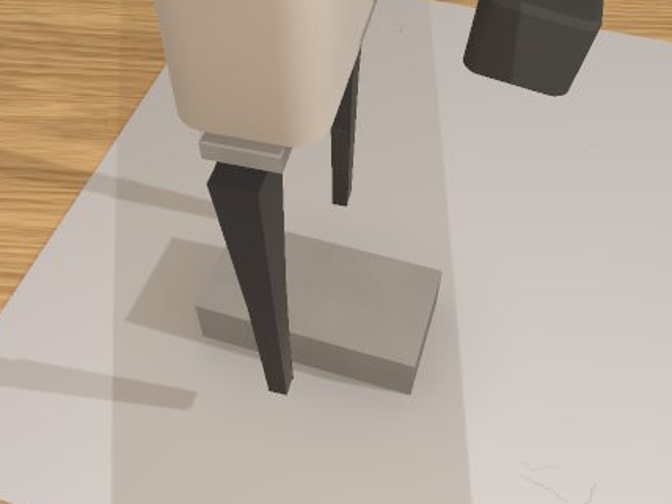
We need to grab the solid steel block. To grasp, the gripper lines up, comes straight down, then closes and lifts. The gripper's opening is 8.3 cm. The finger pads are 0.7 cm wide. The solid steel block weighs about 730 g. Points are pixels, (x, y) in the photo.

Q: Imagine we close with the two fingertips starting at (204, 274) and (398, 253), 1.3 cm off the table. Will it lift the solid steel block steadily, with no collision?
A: No
